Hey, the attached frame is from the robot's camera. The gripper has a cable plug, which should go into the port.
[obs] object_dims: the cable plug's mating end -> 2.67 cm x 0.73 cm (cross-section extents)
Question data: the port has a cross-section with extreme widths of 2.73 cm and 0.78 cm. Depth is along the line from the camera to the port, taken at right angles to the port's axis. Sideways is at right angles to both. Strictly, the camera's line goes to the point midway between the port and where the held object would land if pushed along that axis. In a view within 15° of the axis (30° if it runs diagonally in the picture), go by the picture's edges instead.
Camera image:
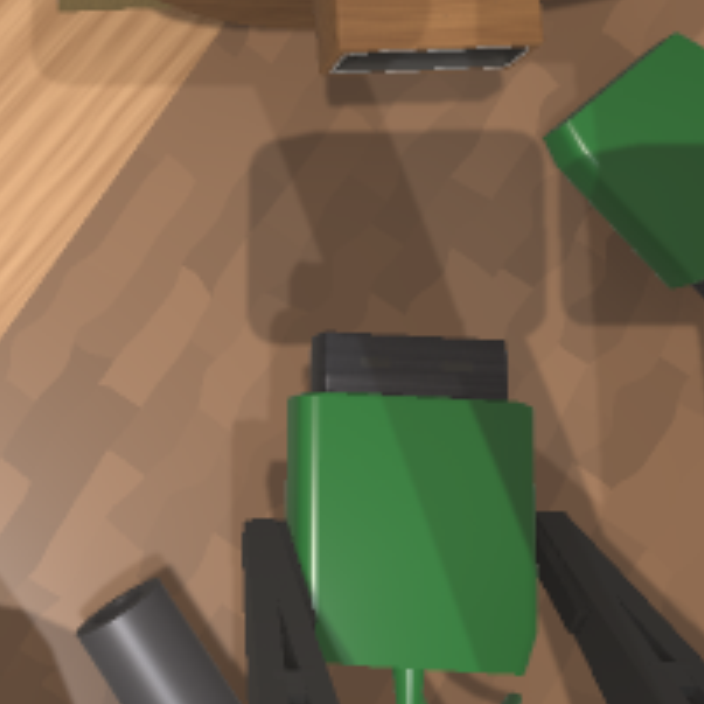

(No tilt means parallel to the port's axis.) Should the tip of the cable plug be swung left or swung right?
It should be swung left.

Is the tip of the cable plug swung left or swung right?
It's swung right.

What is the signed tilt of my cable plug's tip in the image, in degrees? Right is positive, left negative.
4°

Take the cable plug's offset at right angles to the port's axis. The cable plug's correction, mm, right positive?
6 mm

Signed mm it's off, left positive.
6 mm

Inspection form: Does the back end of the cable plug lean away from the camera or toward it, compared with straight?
The back end leans 2° toward the camera.

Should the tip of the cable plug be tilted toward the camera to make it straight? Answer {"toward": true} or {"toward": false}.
{"toward": true}

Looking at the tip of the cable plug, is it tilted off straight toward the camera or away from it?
Away
